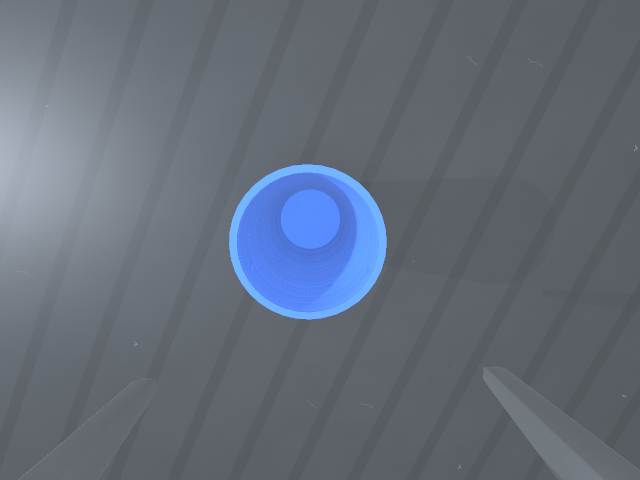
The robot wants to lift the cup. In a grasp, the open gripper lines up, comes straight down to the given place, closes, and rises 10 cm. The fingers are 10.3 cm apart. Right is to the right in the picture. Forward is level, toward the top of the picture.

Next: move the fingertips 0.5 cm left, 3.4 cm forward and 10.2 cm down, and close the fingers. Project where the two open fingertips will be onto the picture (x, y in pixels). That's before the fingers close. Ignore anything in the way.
[218, 230] and [398, 225]

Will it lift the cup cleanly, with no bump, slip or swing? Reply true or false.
true

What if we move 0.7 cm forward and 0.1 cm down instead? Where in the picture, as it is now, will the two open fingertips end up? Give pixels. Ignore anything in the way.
[156, 362] and [483, 351]

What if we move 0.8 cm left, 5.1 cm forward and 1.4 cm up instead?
[86, 227] and [491, 215]

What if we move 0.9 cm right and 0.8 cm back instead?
[186, 406] and [509, 395]

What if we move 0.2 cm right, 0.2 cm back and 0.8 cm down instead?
[172, 377] and [478, 367]
